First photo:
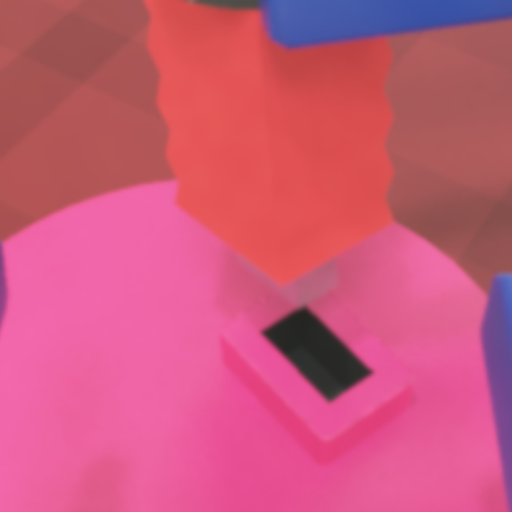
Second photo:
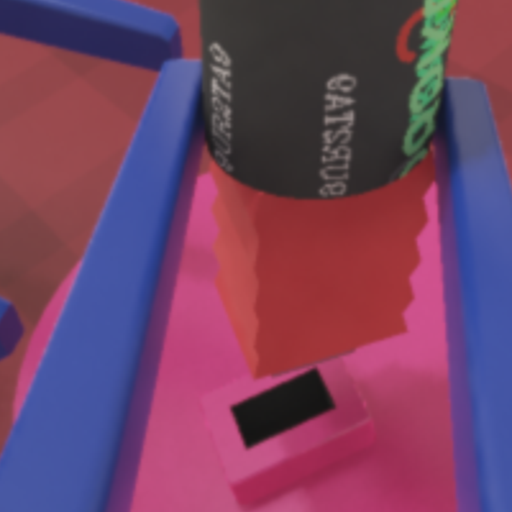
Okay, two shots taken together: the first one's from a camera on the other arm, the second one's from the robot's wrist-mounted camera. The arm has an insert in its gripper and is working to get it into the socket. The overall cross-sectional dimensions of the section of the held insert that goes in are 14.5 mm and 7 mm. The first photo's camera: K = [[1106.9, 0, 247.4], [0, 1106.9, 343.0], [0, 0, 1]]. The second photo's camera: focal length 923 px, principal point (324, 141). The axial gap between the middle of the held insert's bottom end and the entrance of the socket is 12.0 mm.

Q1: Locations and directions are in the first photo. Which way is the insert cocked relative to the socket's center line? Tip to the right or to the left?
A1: Right

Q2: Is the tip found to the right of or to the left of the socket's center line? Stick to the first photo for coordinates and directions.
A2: Left

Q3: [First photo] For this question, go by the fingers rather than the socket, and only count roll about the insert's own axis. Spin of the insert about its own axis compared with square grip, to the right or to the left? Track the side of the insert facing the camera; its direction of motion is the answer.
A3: Right

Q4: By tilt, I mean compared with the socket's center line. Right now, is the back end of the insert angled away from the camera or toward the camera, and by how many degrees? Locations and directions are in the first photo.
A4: Away from the camera, 11 degrees

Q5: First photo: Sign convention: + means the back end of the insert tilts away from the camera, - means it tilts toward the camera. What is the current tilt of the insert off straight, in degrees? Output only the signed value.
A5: +11

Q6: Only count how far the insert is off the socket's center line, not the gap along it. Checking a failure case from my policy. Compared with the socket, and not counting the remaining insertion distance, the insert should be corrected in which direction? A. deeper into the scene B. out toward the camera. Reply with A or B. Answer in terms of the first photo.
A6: B

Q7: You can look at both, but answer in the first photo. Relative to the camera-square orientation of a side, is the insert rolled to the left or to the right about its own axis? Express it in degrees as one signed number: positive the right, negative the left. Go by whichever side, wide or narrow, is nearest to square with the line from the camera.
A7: 35
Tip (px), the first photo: (286, 275)
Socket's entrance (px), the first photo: (316, 352)
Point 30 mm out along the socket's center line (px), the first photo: (328, 217)
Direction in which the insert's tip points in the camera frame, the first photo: [0.09, 0.73, 0.68]
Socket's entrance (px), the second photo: (282, 407)
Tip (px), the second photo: (306, 349)
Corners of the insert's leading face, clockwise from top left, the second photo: (259, 345), (337, 321), (353, 352), (273, 378)
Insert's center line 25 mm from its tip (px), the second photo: (313, 246)
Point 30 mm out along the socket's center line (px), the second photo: (243, 304)
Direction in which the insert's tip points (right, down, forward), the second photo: [-0.05, 0.74, 0.67]
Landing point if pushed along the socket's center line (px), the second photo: (318, 387)
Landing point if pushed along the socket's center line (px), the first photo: (284, 324)

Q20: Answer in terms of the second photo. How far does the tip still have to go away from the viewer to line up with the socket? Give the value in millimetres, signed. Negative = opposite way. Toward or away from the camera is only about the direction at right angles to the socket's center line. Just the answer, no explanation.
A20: -1.1

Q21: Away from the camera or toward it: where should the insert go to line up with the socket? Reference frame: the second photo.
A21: Toward it
